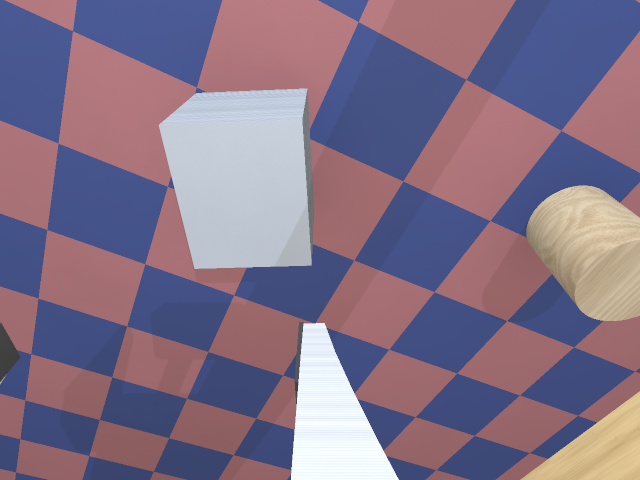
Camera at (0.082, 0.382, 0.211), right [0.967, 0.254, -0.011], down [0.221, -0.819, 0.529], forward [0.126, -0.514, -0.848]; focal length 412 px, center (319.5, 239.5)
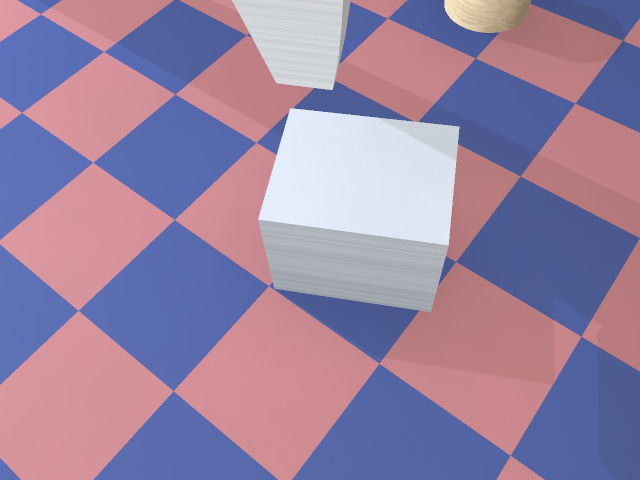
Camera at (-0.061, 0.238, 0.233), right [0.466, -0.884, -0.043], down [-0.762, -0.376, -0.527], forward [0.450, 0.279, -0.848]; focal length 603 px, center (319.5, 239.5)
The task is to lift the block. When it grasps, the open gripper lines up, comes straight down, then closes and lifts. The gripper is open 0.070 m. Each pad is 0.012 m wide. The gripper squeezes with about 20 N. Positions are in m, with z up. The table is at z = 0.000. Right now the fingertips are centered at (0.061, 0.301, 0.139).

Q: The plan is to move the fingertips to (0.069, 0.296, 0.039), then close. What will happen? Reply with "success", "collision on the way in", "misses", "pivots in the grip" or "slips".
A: success

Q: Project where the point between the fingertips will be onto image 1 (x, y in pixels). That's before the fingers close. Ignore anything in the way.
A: (248, 187)

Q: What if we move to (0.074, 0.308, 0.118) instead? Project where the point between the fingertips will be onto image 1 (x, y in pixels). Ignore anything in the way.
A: (231, 273)

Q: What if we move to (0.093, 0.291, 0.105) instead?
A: (286, 301)

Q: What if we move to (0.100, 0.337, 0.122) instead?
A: (351, 212)
